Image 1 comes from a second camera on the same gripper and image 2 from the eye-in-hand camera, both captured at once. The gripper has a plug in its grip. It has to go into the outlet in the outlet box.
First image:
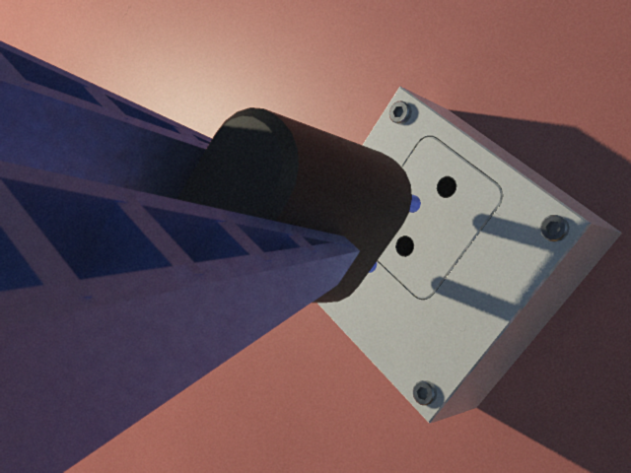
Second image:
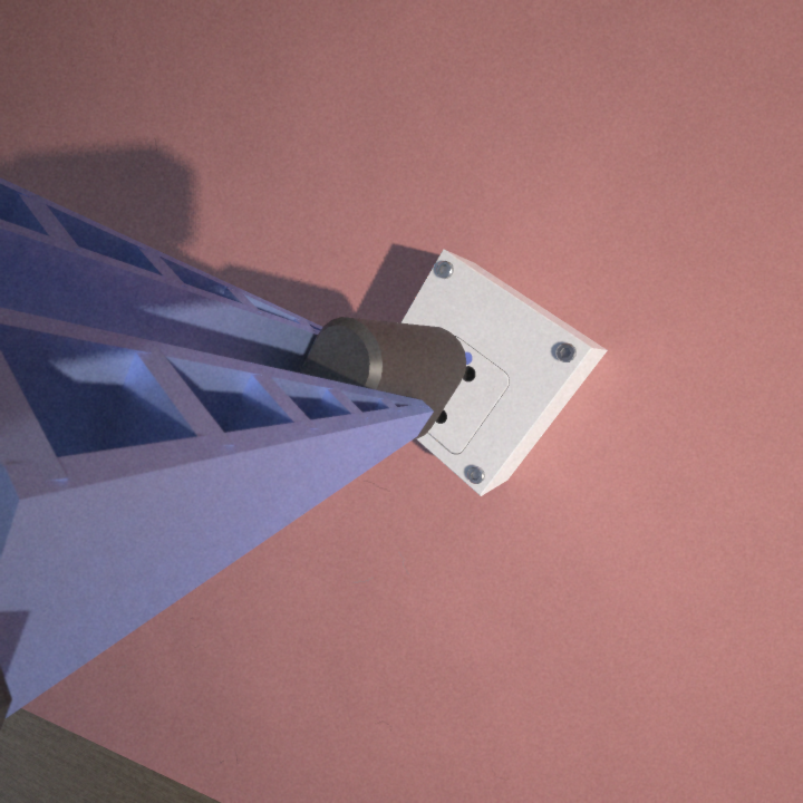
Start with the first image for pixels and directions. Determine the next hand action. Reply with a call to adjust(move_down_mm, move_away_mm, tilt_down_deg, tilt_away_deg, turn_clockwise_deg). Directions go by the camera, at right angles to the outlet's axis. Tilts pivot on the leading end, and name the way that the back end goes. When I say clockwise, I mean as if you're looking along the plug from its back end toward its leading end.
adjust(-5.8, -3.2, 1, 2, 0)

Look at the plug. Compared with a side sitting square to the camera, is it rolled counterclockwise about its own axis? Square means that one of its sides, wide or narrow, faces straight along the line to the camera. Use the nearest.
No

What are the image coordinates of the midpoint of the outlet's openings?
(425, 217)

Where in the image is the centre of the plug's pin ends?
(391, 234)

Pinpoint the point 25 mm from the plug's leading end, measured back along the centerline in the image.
(337, 225)

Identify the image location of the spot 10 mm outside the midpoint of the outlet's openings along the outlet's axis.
(406, 213)

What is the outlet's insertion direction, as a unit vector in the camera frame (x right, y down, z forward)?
[0.60, 0.07, 0.79]

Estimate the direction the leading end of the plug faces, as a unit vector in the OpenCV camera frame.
[0.57, 0.07, 0.82]

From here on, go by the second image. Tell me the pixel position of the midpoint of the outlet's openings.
(454, 395)

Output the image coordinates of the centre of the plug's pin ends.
(452, 381)

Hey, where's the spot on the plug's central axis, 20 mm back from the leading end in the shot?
(421, 384)

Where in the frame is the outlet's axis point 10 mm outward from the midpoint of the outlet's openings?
(441, 397)

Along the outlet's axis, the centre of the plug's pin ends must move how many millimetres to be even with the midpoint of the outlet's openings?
9.7 mm

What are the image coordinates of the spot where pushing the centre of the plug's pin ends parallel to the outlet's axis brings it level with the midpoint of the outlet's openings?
(464, 380)

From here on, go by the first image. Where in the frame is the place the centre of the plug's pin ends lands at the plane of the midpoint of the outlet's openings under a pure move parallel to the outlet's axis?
(410, 237)
